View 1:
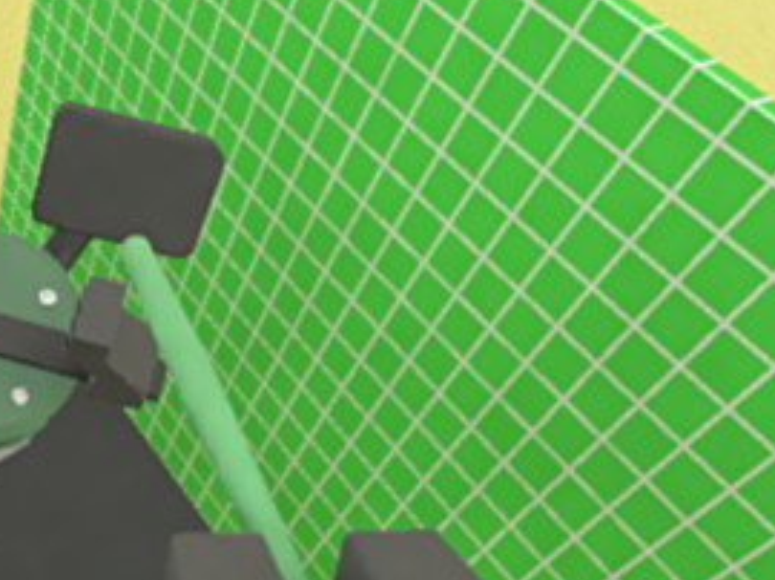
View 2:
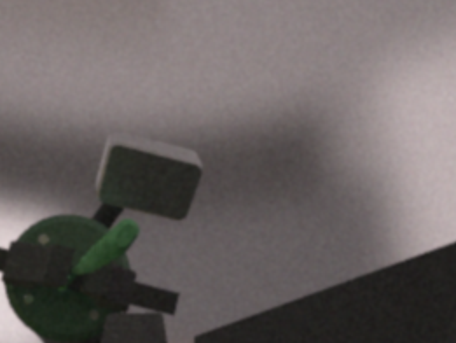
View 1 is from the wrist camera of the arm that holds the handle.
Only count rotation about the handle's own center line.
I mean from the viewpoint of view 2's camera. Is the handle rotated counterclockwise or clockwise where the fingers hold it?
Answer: Clockwise
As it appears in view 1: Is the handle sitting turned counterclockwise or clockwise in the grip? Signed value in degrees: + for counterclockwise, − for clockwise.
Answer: 23
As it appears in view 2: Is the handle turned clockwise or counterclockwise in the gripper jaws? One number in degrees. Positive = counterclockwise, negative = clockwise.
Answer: -23
